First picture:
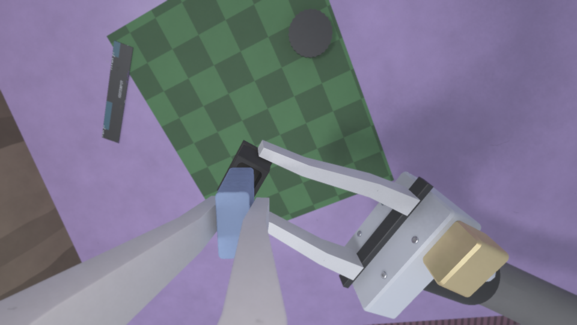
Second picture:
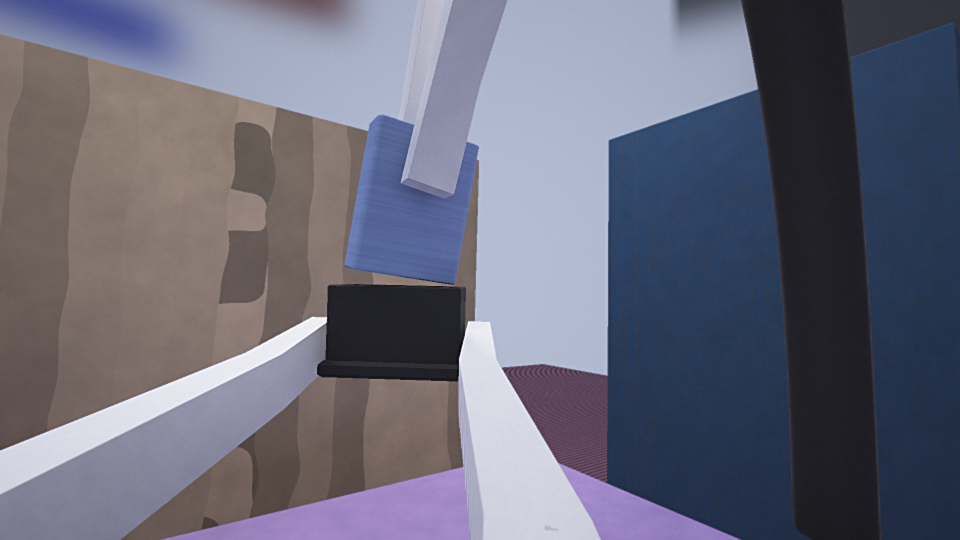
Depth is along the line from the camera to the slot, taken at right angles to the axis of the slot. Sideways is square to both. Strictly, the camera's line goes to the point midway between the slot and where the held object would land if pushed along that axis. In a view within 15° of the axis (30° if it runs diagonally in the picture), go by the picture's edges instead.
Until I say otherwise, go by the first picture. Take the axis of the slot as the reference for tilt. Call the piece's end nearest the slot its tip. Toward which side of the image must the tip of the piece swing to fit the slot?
Right
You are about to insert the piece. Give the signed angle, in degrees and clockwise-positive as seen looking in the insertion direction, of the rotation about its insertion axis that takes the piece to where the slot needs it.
+29°
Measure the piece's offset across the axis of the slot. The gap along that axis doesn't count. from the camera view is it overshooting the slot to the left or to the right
to the right
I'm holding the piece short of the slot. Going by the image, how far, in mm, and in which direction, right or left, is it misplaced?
2.2 mm, right
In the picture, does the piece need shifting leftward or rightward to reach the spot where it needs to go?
It needs shifting leftward.
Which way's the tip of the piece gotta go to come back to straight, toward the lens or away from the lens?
Toward
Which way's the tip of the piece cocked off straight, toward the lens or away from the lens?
Away
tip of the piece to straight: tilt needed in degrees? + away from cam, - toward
-8°
